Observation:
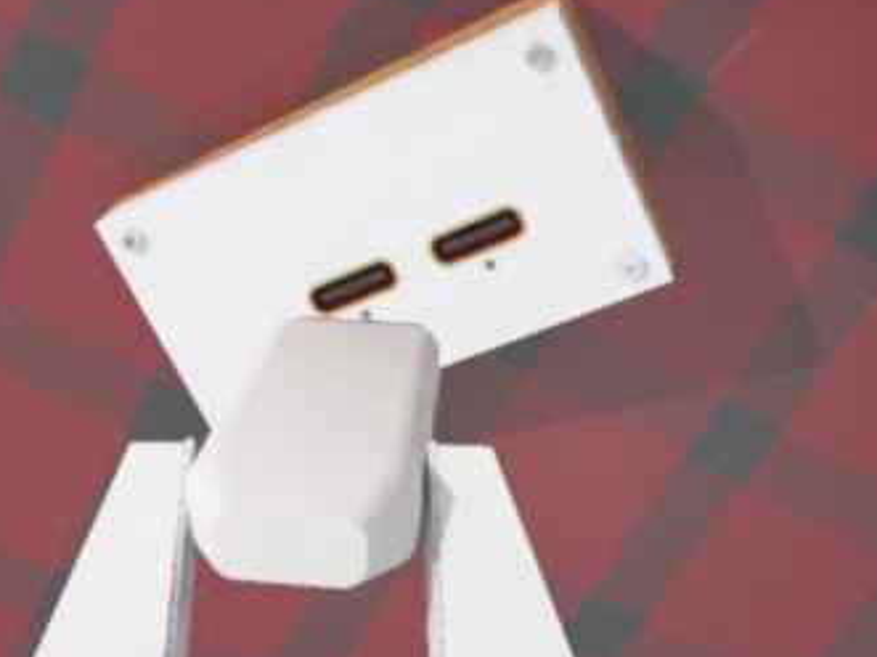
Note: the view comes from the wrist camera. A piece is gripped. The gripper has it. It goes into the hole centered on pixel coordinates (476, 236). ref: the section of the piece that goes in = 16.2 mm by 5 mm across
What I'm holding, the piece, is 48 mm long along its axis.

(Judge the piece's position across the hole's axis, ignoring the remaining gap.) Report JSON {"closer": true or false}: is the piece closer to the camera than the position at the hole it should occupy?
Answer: {"closer": true}
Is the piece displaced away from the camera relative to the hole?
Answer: No
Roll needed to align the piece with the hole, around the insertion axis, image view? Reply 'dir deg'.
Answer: ccw 27.4
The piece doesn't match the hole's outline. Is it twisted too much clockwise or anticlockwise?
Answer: clockwise
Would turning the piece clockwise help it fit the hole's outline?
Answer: No.
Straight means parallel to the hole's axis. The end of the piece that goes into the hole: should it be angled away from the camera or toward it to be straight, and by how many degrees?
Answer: Toward the camera, 5.4°
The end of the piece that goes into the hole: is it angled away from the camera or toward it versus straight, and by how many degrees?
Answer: Away from the camera, 5.4°
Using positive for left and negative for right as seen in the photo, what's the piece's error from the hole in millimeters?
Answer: +10.6 mm
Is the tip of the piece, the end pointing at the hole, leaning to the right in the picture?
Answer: No
